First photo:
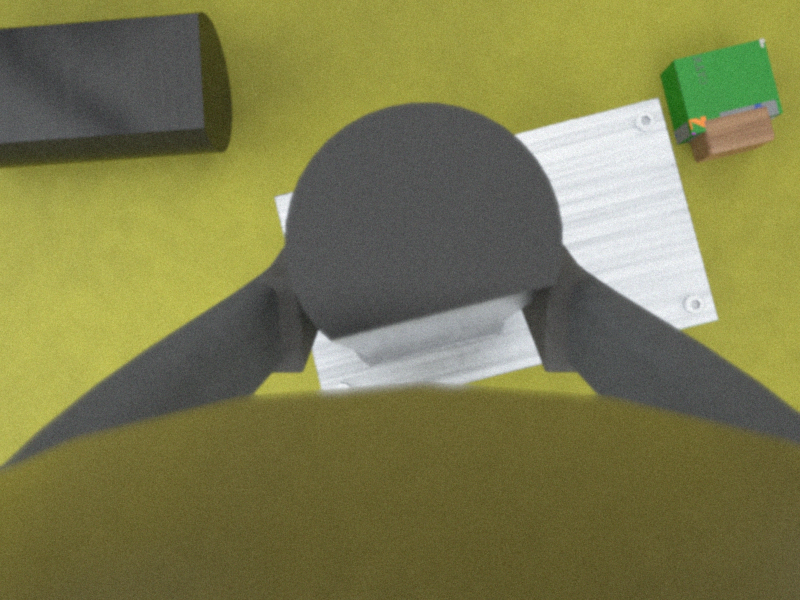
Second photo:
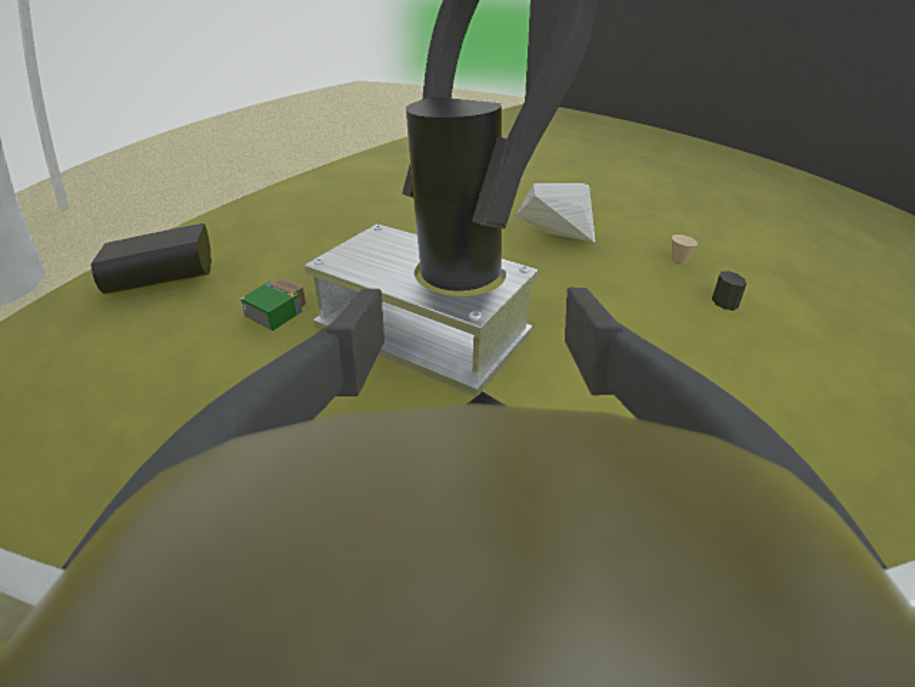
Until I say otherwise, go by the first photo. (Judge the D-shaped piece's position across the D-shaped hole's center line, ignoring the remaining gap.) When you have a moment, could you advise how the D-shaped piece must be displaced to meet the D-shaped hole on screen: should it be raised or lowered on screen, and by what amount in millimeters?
Raised, 0.7 mm

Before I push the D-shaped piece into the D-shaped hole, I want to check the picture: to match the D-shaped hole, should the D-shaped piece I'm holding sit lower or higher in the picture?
higher

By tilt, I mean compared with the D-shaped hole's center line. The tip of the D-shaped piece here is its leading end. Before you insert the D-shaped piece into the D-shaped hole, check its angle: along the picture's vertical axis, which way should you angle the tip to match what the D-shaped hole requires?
Up
